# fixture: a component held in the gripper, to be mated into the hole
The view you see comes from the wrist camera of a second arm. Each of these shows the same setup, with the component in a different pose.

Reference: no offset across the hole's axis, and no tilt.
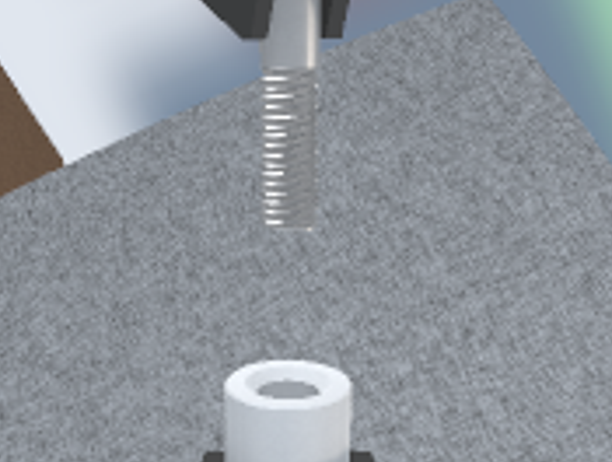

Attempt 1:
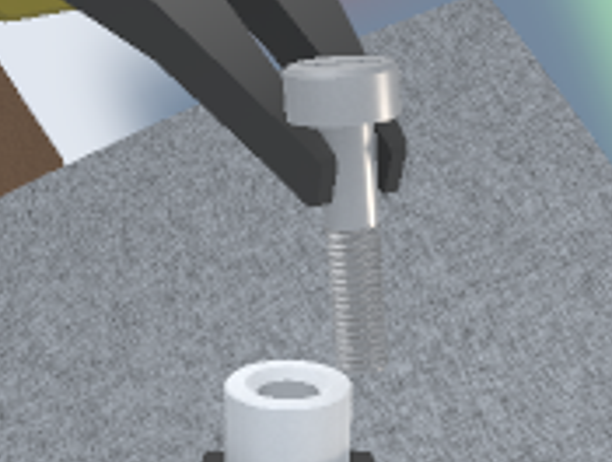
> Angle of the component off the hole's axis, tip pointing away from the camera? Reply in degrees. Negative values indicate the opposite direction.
4
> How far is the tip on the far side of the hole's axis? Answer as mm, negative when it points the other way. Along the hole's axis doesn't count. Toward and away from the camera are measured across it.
4.5
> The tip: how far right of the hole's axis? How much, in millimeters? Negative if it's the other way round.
13.1
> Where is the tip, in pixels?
(361, 364)
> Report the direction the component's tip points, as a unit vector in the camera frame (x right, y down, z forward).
[0.09, 0.84, 0.53]

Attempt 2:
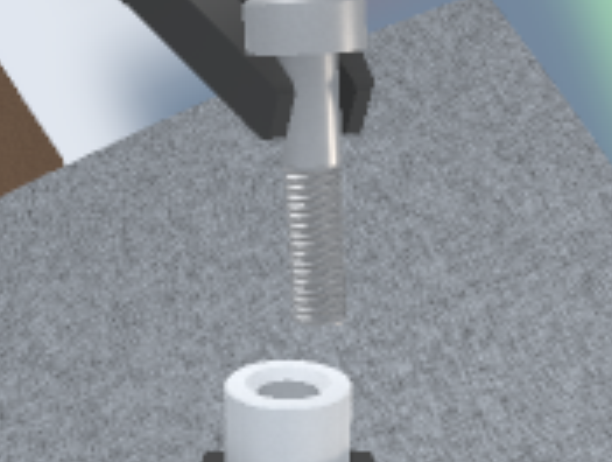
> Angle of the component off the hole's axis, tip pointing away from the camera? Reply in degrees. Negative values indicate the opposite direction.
1
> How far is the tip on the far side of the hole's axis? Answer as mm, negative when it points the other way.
-3.2
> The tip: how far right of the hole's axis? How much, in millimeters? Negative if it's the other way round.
5.3
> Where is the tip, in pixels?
(319, 319)
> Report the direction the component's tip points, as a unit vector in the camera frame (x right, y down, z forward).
[0.06, 0.87, 0.49]

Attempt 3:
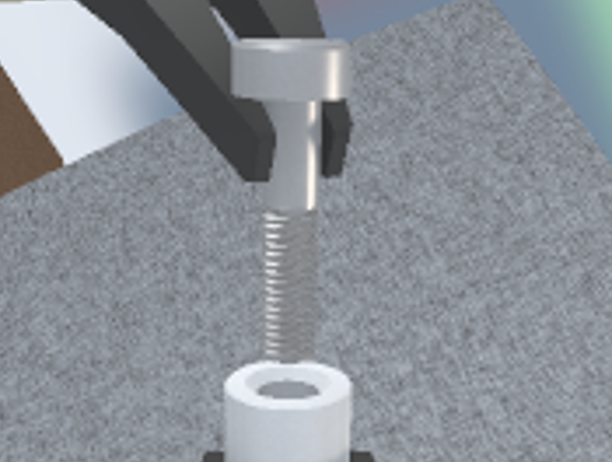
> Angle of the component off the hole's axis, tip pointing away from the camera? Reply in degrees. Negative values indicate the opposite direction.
0
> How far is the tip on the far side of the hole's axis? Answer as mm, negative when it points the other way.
0.0
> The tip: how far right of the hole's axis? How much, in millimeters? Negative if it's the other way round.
0.0
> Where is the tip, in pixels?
(288, 354)
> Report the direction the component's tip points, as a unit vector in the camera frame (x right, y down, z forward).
[-0.01, 0.88, 0.48]

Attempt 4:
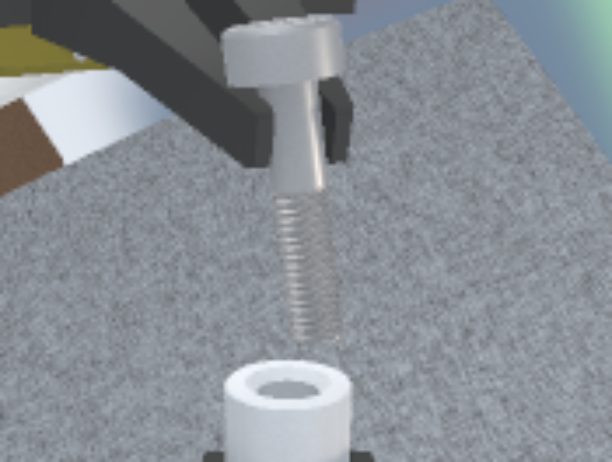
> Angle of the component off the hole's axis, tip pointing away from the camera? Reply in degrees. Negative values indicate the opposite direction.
2
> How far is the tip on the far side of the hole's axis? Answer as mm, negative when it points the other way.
0.5
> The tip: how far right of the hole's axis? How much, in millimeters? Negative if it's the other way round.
5.0
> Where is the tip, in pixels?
(317, 335)
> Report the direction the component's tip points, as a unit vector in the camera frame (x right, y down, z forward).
[0.12, 0.85, 0.51]

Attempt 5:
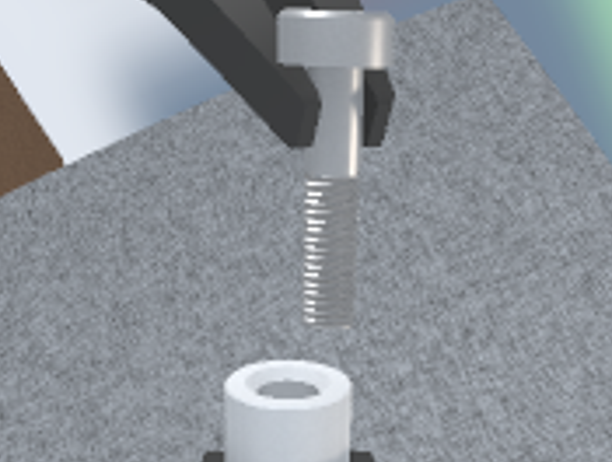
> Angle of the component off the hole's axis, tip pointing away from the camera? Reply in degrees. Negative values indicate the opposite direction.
-1
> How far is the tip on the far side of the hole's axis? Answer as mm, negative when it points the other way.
3.0
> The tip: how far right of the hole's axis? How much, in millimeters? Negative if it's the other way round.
6.8
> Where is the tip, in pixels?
(327, 323)
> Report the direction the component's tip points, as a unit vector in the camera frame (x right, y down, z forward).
[-0.01, 0.88, 0.47]
